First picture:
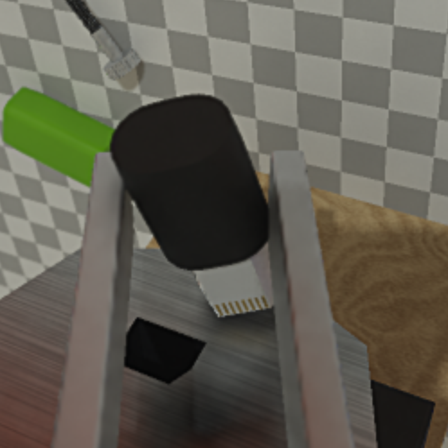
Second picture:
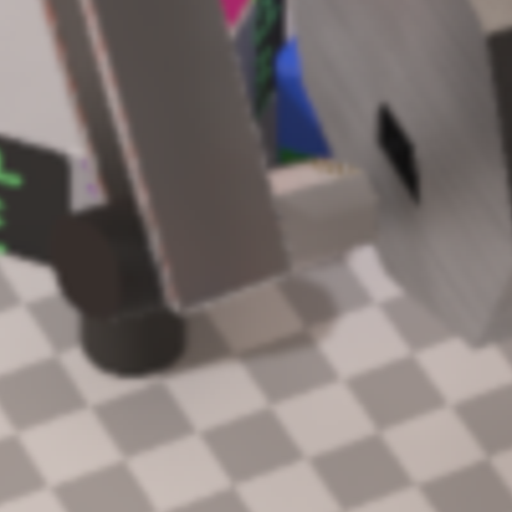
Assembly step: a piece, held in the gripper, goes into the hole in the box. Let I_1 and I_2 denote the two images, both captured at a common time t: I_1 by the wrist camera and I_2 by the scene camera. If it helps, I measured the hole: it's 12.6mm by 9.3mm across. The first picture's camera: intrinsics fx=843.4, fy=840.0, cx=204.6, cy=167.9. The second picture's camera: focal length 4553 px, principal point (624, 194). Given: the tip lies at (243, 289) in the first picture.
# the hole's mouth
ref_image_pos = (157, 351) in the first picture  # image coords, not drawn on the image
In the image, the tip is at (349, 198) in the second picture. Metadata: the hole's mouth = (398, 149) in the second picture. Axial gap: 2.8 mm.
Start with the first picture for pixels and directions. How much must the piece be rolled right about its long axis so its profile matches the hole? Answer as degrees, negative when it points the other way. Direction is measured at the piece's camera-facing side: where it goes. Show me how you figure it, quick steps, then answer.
Across its tip, its midline runs from (207, 295) to (280, 282)
Matched to the hole, that would run from (210, 280) to (278, 297)
So it's rolled about 26° right
Final answer: -26

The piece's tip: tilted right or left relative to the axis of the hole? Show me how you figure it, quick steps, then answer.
Tip at (243, 289)
30 mm back along its center line: (190, 176)
If it were straight, that would be at (239, 151)
The difference has a component of 51.8 px left
At about 7.27 px/mm, that's 51.8 / 7.27 = 7.1 mm
Its rear end leans asin(7.1 / 30) = 14° that way, so its tip points right
Final answer: Right

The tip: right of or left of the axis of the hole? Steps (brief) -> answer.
Tip at (243, 289), hole at (157, 351)
Gap along the axis ≈ 2.8 mm
Pushed straight in, it lands at (243, 299)
Its miss has a component of 90.0 px right
Scale that way ≈ 6.22 px/mm
Offset = 90.0 / 6.22 = 14.5 mm
Final answer: Right

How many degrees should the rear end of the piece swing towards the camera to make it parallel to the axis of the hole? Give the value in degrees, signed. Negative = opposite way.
-6

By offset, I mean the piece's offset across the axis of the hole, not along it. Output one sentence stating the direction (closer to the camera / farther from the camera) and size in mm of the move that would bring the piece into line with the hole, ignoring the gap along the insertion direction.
Move it 8.7 mm closer to the camera.

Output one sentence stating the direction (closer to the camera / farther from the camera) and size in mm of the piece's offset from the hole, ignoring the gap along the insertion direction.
The piece is 8.7 mm farther from the camera.
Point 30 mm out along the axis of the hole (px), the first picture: (138, 218)
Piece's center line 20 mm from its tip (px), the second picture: (217, 233)
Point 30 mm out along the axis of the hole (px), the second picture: (171, 217)
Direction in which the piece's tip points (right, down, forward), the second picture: [0.79, -0.21, 0.58]
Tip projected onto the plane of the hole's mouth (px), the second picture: (369, 192)
